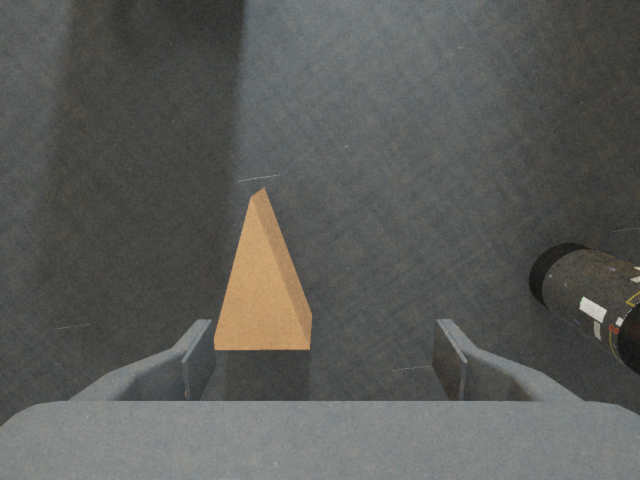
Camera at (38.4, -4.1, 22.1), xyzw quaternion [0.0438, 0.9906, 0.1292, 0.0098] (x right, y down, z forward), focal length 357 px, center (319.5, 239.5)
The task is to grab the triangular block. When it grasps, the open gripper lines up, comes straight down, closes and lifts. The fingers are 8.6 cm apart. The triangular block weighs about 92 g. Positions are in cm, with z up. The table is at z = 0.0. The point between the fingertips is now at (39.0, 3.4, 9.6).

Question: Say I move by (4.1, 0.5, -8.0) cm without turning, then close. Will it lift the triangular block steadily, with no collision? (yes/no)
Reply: yes

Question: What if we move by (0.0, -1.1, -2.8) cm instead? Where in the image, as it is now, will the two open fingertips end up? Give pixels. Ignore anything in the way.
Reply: (228, 288) and (415, 288)

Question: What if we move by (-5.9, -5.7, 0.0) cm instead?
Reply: (355, 185) and (604, 184)
